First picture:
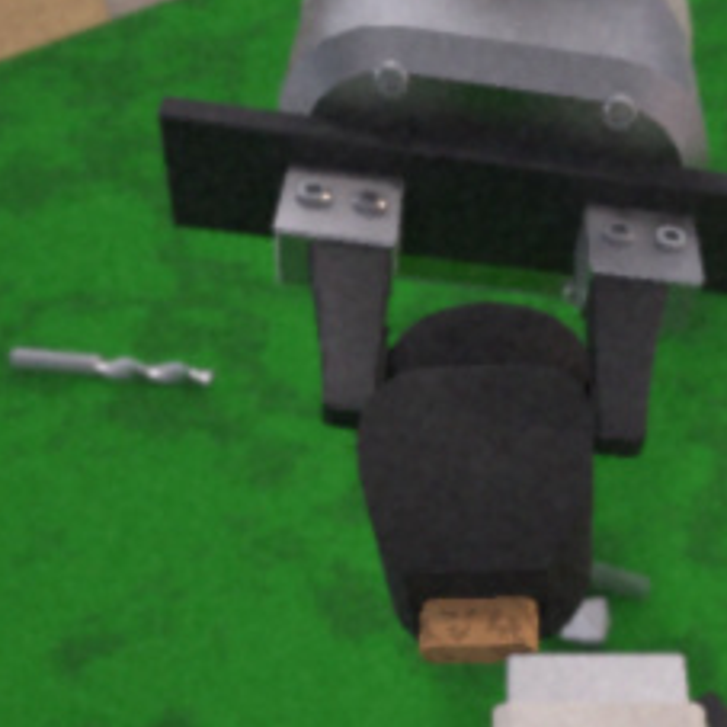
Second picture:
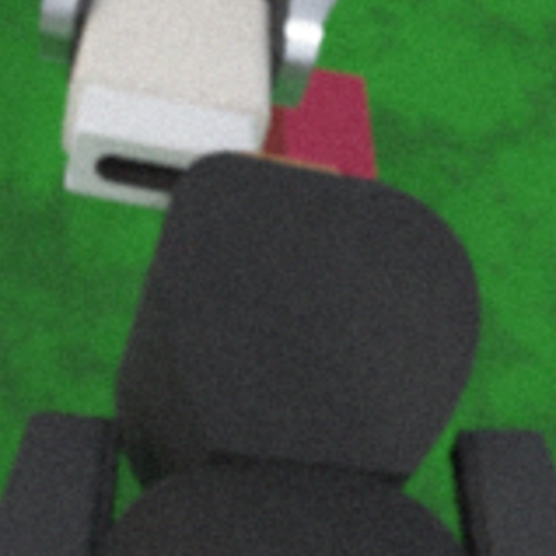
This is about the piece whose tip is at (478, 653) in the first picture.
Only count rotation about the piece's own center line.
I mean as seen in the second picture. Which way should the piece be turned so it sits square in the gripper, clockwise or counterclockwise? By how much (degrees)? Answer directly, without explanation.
Counterclockwise, 11°
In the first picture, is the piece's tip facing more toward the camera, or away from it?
Toward
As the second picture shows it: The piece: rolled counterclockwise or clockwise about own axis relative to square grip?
Clockwise
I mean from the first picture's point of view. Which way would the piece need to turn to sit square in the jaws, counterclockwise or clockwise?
Clockwise
